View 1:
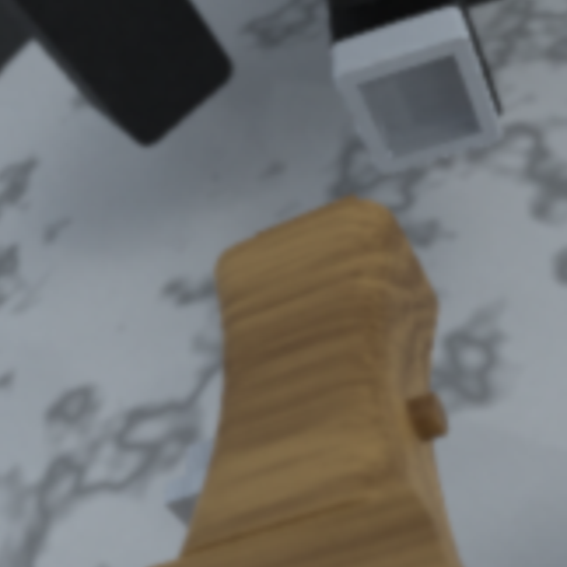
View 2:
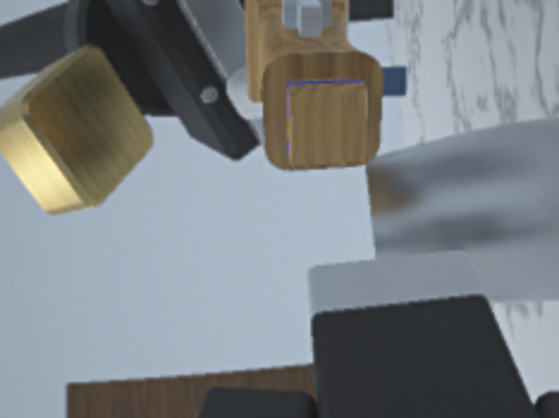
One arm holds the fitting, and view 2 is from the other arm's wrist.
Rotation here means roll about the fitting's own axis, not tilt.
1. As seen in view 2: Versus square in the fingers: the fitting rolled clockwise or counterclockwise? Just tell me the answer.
clockwise

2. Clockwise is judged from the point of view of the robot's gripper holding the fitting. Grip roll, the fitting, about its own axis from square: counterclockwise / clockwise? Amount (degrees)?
counterclockwise, 26°

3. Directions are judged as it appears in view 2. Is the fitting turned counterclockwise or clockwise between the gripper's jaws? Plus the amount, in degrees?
clockwise, 26°

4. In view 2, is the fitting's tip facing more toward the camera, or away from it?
toward

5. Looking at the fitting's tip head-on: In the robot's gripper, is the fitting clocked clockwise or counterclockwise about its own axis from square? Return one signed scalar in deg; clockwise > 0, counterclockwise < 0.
26
